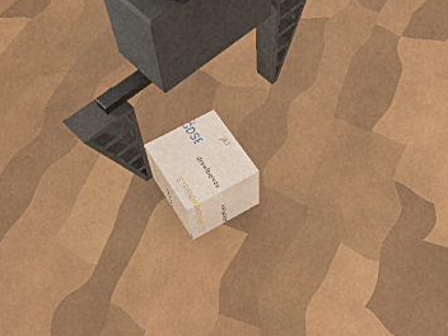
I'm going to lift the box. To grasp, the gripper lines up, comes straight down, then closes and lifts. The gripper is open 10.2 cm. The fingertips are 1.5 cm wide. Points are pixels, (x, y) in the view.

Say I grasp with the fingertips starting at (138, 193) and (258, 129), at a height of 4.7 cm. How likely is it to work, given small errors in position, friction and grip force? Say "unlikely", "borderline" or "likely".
borderline
